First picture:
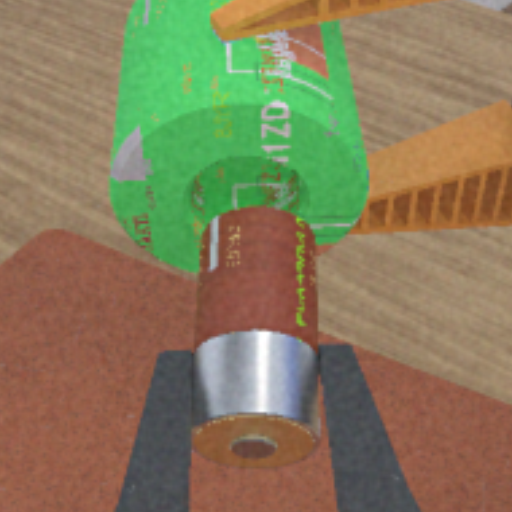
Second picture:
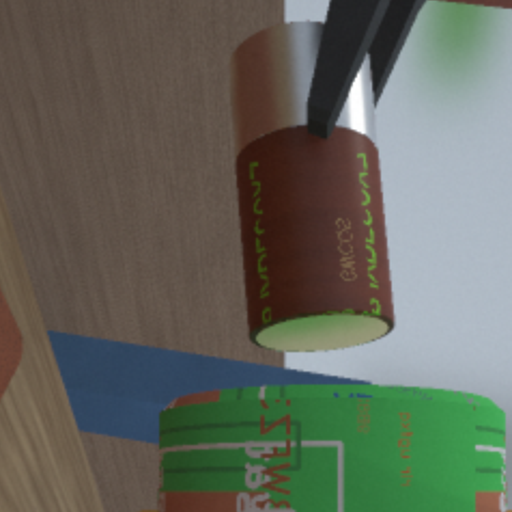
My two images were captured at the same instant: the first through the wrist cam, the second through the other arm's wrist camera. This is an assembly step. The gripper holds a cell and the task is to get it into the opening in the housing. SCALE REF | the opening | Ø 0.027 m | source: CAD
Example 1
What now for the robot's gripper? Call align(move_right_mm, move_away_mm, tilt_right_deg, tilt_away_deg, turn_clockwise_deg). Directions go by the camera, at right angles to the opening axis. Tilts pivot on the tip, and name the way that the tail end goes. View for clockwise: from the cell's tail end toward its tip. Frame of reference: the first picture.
align(-2.3, -0.1, 4, -5, 0)
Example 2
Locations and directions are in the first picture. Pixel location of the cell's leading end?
(258, 241)
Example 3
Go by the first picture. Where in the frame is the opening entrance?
(246, 203)
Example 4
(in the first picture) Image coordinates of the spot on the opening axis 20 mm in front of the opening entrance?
(249, 268)
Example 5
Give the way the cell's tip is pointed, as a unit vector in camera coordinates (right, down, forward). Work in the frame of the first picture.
[0.04, -0.78, 0.63]
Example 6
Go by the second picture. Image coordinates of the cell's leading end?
(322, 334)
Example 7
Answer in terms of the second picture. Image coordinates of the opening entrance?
(322, 405)
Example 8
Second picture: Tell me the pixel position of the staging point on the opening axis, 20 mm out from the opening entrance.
(322, 294)
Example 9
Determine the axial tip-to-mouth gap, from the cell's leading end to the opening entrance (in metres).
0.0123 m
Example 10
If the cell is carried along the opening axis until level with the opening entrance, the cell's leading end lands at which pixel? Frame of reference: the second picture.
(322, 403)
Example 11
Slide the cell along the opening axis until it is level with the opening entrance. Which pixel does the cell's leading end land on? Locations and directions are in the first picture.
(255, 203)
